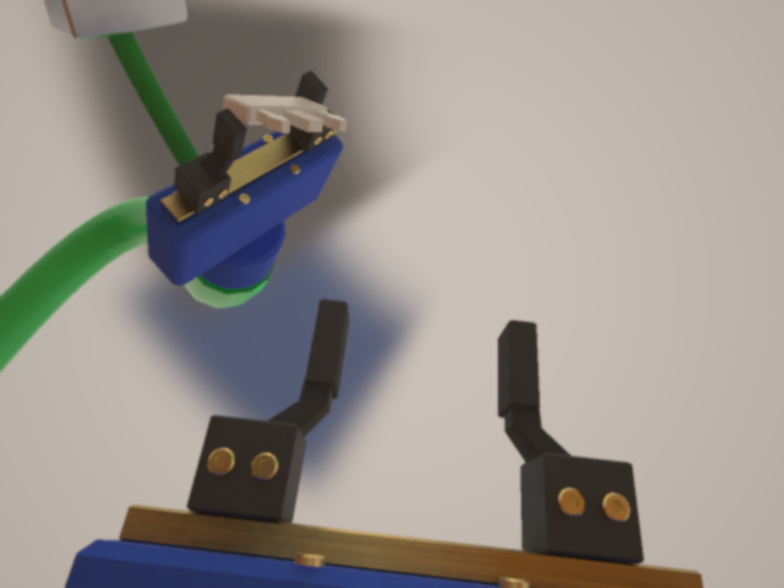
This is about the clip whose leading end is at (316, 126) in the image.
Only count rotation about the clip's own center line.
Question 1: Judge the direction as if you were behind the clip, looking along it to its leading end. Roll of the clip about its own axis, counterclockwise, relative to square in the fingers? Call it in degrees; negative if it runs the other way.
20
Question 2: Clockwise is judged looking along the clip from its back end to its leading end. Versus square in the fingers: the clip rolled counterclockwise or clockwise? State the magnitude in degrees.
counterclockwise, 20°
